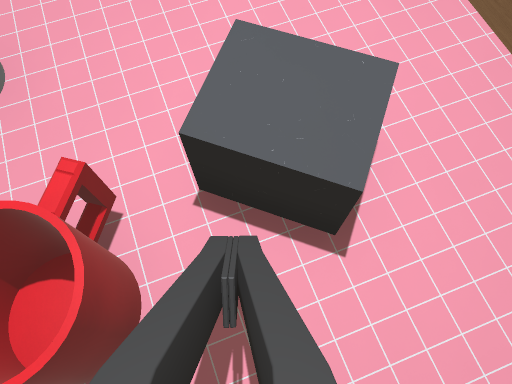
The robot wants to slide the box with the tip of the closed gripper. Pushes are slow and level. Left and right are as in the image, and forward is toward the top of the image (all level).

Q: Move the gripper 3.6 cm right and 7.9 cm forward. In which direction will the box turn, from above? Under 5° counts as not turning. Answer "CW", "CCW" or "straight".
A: CCW
